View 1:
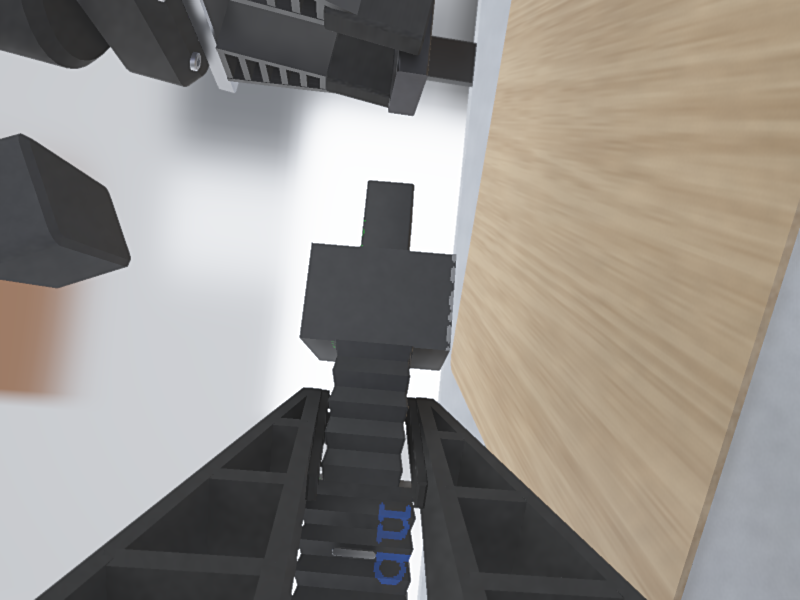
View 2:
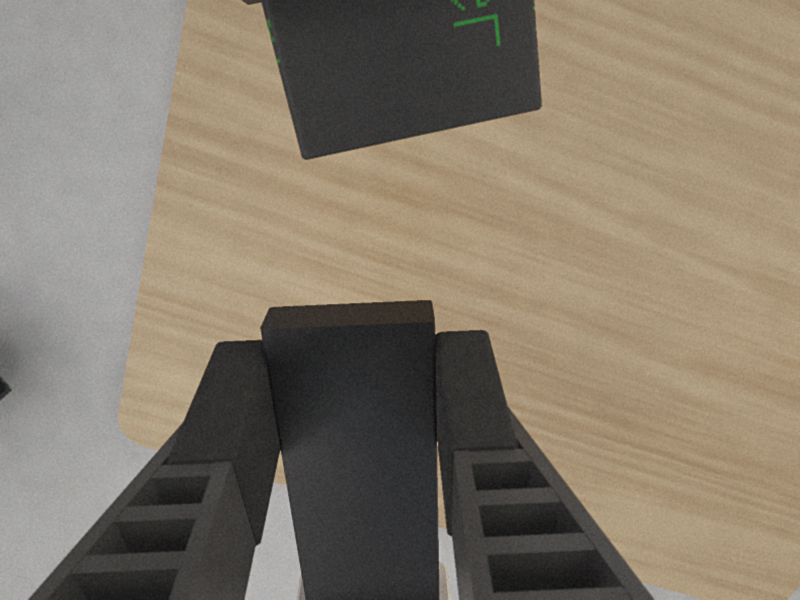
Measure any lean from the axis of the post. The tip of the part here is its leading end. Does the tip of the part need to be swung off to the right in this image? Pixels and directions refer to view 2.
No.
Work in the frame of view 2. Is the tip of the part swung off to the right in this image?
Yes.
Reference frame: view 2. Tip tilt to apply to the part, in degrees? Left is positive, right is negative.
+8.3°
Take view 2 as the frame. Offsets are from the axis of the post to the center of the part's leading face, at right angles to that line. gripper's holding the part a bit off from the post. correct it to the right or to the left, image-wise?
to the left
